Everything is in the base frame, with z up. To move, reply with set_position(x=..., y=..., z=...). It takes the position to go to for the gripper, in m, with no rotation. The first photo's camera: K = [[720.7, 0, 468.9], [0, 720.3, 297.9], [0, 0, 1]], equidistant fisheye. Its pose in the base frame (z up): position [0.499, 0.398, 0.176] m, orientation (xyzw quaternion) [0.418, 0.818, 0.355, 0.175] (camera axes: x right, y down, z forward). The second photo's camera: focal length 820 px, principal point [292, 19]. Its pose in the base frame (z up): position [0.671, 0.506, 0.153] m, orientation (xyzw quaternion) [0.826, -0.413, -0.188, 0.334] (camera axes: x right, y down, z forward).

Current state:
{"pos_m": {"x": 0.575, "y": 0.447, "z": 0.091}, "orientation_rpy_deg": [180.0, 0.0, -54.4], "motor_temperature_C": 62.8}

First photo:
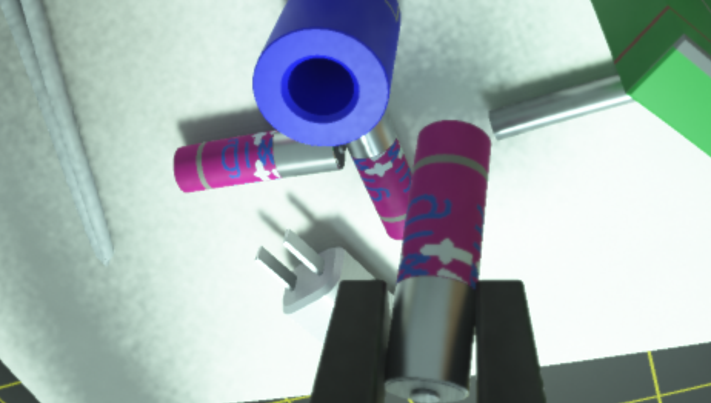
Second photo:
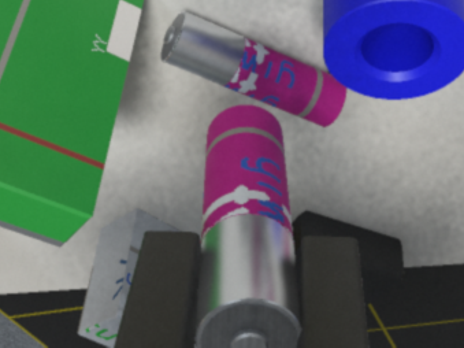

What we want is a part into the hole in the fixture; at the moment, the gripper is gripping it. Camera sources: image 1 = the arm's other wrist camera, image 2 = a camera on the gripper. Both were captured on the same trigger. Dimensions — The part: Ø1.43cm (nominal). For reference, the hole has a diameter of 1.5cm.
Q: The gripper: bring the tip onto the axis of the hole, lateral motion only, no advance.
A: set_position(x=0.593, y=0.423, z=0.091)
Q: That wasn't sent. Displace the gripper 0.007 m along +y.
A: set_position(x=0.575, y=0.454, z=0.091)
